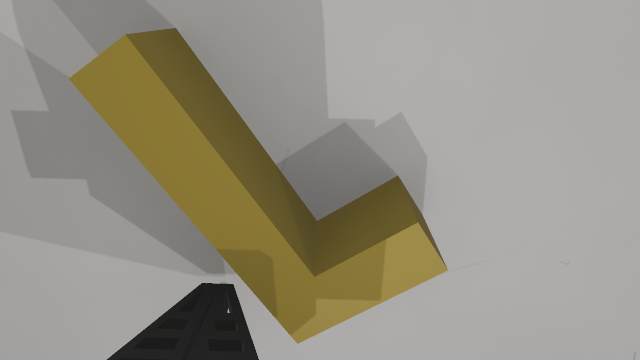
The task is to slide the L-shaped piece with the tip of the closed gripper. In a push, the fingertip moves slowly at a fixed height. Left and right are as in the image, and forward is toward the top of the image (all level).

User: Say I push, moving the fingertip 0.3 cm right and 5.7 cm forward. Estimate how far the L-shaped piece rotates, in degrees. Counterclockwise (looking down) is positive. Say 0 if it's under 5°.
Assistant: -18

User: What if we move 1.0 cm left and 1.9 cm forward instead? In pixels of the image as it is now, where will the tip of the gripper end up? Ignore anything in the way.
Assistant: [180, 242]
